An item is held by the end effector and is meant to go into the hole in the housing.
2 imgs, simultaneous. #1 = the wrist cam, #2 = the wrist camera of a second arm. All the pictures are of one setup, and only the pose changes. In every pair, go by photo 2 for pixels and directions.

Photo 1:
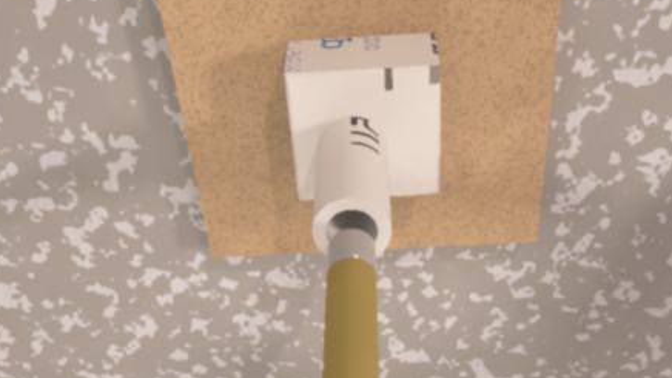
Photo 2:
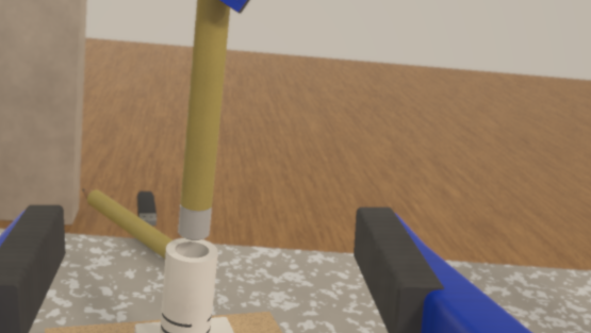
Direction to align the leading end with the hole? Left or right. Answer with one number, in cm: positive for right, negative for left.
0.00
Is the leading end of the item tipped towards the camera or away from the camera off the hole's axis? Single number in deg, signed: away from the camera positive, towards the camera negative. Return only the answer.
0
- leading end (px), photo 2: (193, 234)
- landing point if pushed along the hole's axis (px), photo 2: (192, 249)
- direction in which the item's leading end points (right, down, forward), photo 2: [-0.09, 0.96, 0.25]
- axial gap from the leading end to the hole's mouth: 0.69 cm

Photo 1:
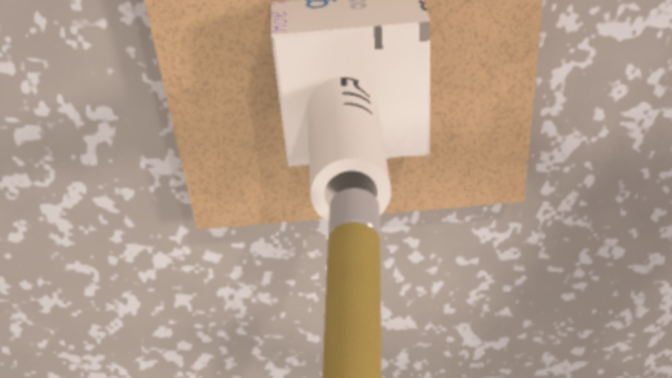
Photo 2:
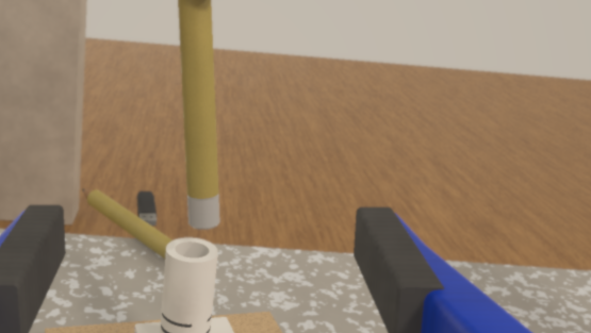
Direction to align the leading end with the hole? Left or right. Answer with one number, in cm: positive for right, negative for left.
-0.40
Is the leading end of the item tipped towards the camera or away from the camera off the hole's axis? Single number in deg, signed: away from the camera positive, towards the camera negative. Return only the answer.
-3
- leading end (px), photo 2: (204, 224)
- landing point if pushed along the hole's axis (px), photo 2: (201, 249)
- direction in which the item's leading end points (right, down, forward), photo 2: [0.04, 0.98, 0.21]
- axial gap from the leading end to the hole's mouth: 1.15 cm

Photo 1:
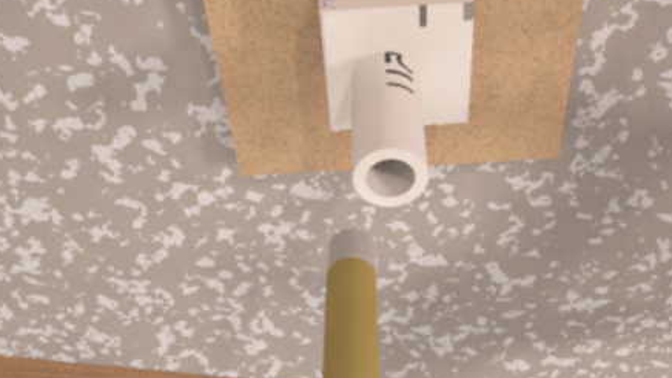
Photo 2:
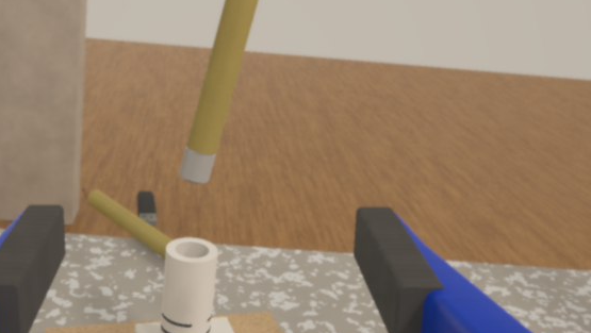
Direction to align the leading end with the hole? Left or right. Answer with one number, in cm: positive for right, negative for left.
0.21
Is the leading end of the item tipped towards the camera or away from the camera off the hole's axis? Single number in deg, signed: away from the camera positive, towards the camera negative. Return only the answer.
-3
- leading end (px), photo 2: (193, 178)
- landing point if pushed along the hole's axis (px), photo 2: (188, 237)
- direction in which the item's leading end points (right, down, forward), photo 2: [-0.26, 0.95, 0.19]
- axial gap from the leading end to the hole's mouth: 2.67 cm

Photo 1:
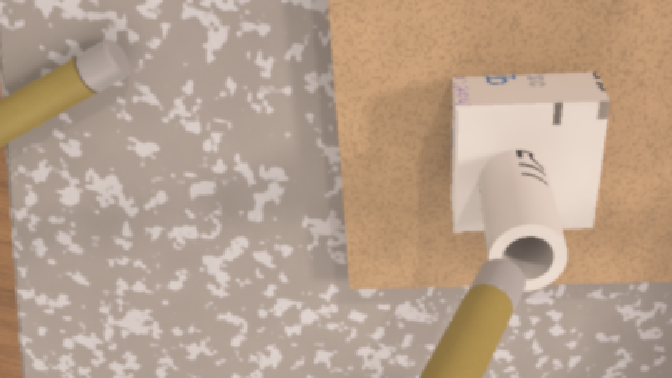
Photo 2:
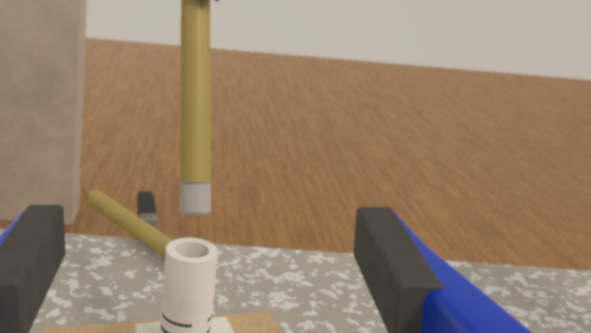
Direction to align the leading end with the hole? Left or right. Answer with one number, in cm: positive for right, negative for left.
-0.01
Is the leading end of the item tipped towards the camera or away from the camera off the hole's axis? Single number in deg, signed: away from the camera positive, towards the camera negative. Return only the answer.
-19
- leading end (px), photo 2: (195, 213)
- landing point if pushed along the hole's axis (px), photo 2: (193, 240)
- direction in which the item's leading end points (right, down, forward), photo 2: [0.00, 1.00, -0.08]
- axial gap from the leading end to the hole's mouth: 1.24 cm

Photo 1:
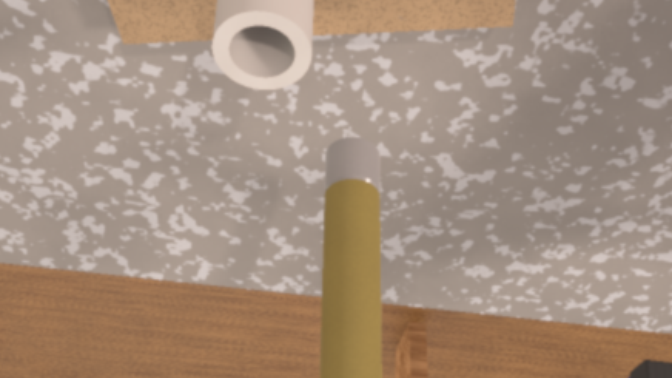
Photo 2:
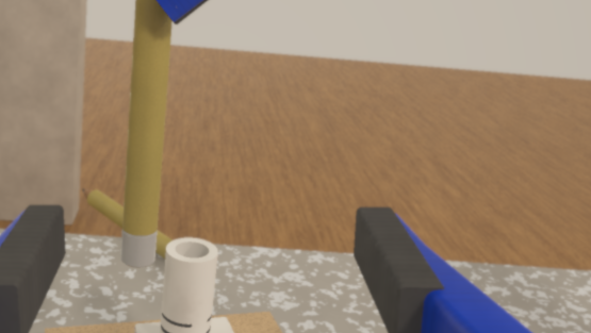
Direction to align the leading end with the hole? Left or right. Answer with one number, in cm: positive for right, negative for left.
2.09
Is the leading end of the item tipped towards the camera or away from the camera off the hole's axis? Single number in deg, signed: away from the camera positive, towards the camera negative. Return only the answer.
0
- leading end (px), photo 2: (137, 260)
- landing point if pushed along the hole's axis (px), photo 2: (136, 275)
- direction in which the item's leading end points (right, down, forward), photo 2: [-0.09, 0.96, 0.25]
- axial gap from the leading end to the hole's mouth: 0.61 cm
